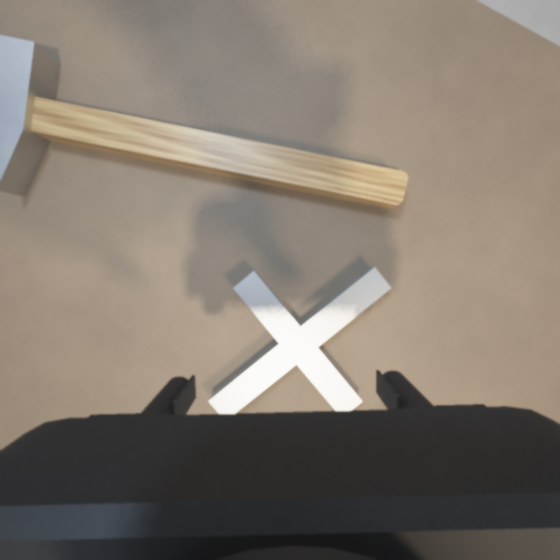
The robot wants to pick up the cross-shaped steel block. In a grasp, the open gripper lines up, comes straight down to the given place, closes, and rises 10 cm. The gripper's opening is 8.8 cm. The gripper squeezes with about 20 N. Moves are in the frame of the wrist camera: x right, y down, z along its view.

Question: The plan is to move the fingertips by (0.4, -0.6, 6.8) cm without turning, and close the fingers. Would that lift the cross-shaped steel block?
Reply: Yes
